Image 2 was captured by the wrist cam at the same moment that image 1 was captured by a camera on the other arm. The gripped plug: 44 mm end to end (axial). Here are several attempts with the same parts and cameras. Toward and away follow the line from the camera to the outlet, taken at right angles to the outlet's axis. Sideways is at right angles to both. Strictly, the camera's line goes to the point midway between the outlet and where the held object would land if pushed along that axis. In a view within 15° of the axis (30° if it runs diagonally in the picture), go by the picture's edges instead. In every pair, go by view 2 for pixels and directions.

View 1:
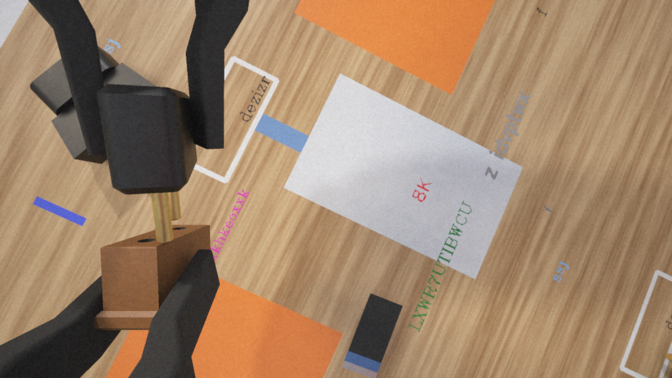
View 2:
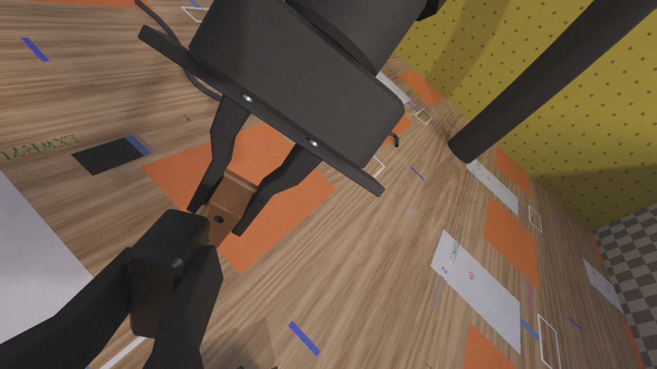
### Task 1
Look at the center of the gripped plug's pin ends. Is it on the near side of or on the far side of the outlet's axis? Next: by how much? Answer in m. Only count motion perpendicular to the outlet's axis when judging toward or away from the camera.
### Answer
Near side, 0.0039 m
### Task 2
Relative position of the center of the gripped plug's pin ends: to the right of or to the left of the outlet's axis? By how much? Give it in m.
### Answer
Left, 0.0040 m

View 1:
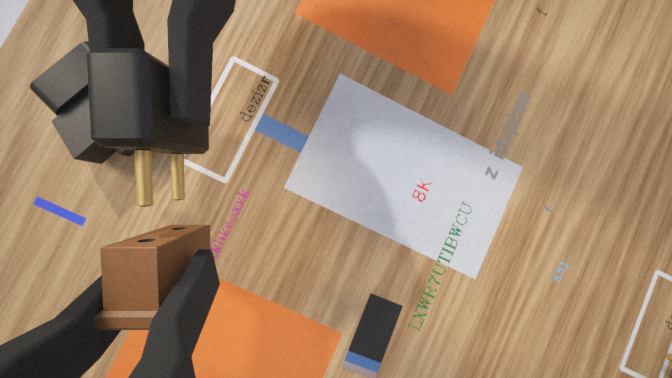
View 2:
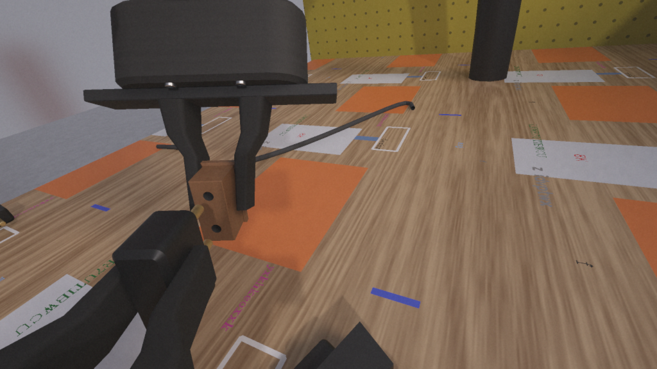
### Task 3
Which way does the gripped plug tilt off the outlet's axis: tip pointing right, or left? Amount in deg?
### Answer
0 deg
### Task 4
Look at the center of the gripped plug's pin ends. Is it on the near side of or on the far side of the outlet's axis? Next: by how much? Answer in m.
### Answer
0.0000 m
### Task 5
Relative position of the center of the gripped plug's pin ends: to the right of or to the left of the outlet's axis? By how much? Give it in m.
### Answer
0.0000 m
